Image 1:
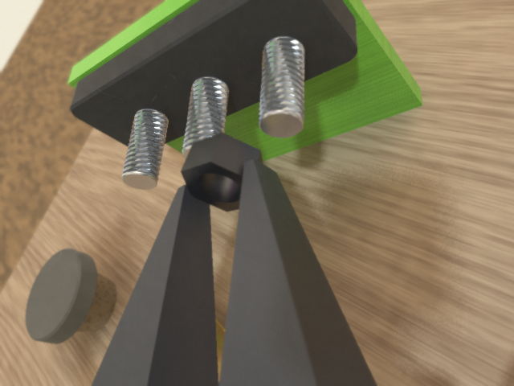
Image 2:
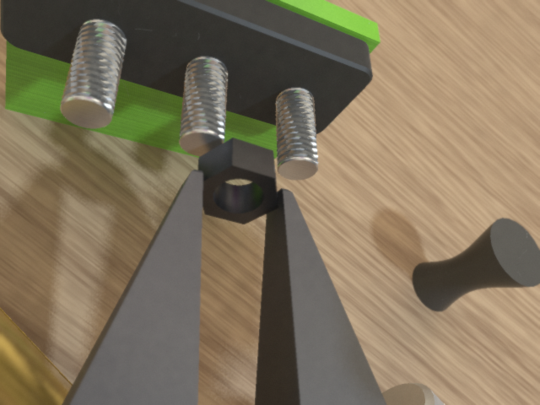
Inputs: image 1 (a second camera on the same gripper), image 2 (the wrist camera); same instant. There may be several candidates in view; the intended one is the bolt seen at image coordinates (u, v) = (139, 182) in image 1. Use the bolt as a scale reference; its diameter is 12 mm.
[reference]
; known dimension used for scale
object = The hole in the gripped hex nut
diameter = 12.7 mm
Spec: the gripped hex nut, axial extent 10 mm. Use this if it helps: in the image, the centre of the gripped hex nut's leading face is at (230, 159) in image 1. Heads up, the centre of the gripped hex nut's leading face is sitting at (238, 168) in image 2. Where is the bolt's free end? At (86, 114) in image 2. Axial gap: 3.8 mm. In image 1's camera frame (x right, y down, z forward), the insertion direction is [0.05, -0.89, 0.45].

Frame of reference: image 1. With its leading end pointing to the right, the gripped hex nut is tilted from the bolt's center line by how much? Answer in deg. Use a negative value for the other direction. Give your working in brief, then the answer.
Leading end at (230, 159)
10 mm back along its center line: (219, 188)
If it were straight, that would be at (227, 191)
The difference has a component of 8.1 px to the left
At about 3.76 px/mm, that's 8.1 / 3.76 = 2.2 mm
Its back end leans asin(2.2 / 10) = 13° that way, so its leading end points to the right
=> 13

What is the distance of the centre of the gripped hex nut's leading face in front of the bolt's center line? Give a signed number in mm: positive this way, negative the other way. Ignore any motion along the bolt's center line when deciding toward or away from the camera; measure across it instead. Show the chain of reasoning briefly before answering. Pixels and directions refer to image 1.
Image 1: leading end at (230, 159), bolt at (139, 182)
Image 2: leading end at (238, 168), bolt at (86, 114)
Let g be the gap along the axis, d the offset away from image 1's camera, and s the offset to the right in image 1
s ≈ 25.5 mm
In image 1 it looks -10.8 mm out along the axis: 0.9 g + 0.44 d - 0.04 s = -10.8
In image 2 it looks 39.3 mm across the axis (right is positive): -0.78 d + 0.62 s = 39.3
Solving: g = 3.9 mm, d = -30.1 mm
=> 30.1

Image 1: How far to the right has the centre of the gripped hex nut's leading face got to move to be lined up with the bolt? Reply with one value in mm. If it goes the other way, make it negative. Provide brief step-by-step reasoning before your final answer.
Leading end at (230, 159), bolt at (139, 182)
Gap along the axis ≈ 3.8 mm
Pushed straight on, it lands at (231, 147)
Its miss has a component of 85.1 px to the right
Scale that way ≈ 3.33 px/mm
Offset = 85.1 / 3.33 = 25.6 mm
=> -25.6

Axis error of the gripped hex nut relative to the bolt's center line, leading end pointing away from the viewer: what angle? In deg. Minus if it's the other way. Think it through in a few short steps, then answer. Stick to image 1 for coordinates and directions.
If it were straight, the gripped hex nut would be seen about 59° from end-on
It's seen about 54° from end-on
Its back end leans 59 - 54 = 5° toward the viewer, so its leading end points away from the viewer
=> 5
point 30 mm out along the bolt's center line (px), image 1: (122, 270)
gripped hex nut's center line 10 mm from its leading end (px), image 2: (238, 196)
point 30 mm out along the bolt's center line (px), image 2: (60, 230)
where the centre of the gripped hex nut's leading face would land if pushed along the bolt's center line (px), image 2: (239, 156)
